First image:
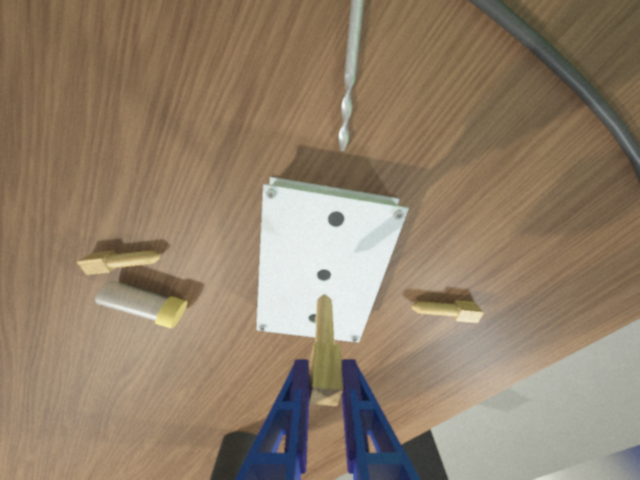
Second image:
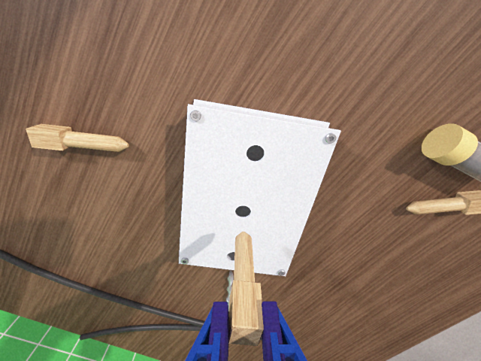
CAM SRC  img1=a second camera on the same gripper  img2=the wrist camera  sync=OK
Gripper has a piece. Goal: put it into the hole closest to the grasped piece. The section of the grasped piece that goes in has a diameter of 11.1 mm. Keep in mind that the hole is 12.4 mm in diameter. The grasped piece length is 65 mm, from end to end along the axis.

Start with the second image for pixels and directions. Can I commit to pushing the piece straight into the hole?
Yes. It's lined up and straight, so slide it straight in.

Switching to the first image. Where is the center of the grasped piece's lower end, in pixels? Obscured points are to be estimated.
(324, 295)

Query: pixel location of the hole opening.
(324, 275)

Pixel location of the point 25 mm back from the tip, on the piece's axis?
(324, 323)

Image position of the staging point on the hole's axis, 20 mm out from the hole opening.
(324, 292)

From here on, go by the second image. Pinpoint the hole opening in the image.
(243, 212)

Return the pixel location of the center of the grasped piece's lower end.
(243, 232)

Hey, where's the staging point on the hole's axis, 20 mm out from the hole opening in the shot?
(243, 229)

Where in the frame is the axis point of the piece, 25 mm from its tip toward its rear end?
(243, 261)

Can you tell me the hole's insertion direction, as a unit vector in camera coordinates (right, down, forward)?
[0.00, -0.46, 0.89]

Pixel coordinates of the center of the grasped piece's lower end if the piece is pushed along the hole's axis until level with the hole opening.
(243, 212)

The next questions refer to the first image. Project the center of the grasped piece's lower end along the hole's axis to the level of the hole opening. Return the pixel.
(324, 275)
